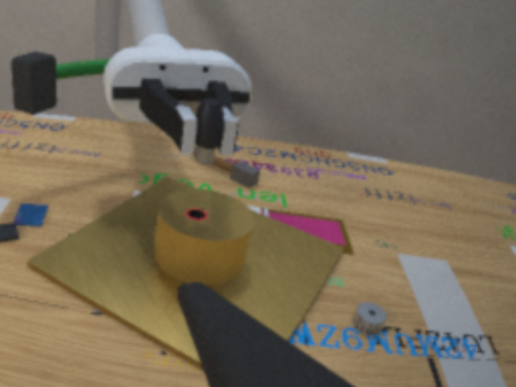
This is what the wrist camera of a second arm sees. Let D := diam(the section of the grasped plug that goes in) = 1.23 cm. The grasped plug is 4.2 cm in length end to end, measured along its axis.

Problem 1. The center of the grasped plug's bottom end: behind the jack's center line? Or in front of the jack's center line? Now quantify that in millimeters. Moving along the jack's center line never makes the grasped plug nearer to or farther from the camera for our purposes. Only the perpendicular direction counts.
Unclear from this view: somewhere between 7.0 mm in front and 4.0 mm behind. I'd look again from closer, or from another side.
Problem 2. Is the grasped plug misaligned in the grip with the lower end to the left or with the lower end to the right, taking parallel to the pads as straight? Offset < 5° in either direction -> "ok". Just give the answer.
ok
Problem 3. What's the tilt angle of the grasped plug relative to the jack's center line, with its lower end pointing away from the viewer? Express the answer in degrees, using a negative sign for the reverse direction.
0.0
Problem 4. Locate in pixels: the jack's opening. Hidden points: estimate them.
(196, 214)
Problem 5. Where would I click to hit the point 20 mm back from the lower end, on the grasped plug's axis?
(207, 134)
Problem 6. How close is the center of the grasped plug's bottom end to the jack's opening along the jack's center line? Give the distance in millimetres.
39.4 mm
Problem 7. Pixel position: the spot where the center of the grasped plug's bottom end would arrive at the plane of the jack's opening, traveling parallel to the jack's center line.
(196, 214)
